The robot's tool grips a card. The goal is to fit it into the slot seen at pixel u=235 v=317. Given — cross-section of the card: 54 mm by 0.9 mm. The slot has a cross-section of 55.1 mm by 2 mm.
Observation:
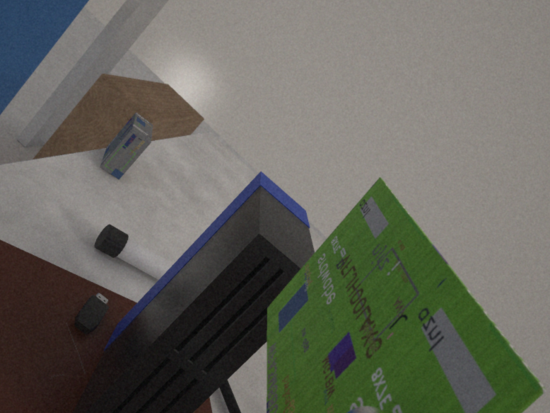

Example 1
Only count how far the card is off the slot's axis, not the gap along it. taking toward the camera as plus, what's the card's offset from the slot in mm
+46 mm
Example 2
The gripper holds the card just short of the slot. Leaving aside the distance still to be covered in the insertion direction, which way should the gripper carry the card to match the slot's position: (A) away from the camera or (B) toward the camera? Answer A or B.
A
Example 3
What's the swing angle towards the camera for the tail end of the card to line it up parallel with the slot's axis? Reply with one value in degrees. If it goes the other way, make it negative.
+1
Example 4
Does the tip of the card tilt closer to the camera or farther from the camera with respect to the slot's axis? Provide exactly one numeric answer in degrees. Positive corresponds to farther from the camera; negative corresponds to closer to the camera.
-1
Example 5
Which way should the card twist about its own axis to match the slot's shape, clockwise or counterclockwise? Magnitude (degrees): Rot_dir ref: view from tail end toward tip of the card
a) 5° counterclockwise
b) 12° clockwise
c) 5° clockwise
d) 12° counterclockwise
c
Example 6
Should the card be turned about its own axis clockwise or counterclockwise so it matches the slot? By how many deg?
5° clockwise
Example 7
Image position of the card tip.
(322, 245)
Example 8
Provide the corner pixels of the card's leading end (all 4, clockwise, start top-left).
(376, 180), (378, 182), (272, 305), (269, 304)
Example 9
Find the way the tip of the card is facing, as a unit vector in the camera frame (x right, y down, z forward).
[0.00, -0.28, 0.96]
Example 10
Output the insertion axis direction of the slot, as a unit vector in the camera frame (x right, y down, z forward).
[-0.01, -0.26, 0.97]
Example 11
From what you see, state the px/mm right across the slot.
2.5
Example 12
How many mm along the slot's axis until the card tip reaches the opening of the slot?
36 mm
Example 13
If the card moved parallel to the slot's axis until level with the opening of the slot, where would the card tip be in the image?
(311, 206)
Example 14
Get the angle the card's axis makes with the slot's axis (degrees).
1
